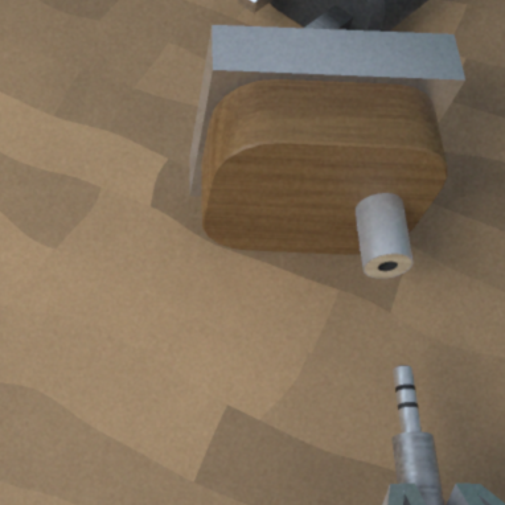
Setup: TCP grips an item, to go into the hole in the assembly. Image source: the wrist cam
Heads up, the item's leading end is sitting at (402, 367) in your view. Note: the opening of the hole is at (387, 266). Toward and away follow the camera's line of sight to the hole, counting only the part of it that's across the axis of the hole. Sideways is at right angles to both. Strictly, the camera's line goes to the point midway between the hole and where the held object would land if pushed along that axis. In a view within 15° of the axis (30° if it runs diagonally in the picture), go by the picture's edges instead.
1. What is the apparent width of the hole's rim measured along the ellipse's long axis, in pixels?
21 px

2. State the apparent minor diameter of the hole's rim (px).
10 px

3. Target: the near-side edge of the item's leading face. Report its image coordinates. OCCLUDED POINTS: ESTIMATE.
(401, 364)

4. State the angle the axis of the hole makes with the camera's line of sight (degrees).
59°

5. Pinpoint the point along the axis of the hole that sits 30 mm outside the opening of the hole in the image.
(408, 402)

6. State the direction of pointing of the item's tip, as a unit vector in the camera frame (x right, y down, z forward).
[0.06, -0.90, 0.43]

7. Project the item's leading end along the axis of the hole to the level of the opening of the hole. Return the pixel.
(386, 266)

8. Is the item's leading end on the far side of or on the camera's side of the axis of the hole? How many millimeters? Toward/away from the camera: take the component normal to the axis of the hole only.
camera's side, 0.1 mm

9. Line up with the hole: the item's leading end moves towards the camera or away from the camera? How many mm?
away, 0.1 mm

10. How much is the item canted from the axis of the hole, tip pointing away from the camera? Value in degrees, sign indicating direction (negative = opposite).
0
